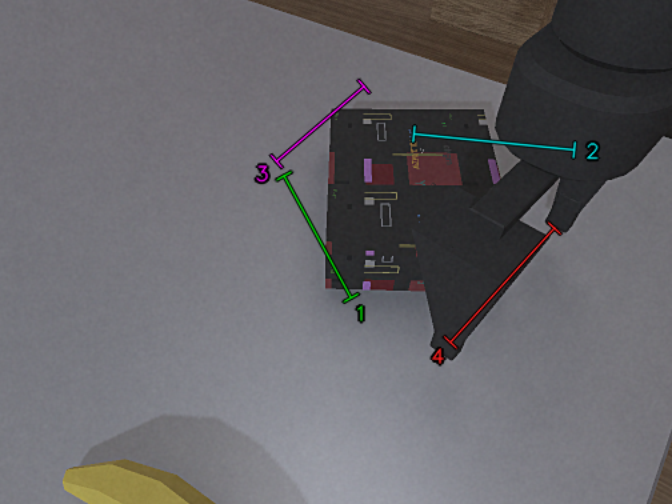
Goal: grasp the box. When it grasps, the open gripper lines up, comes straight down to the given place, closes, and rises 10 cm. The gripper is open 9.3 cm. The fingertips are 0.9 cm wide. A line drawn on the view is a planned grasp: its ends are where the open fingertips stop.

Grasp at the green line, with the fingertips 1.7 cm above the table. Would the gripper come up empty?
Yes.
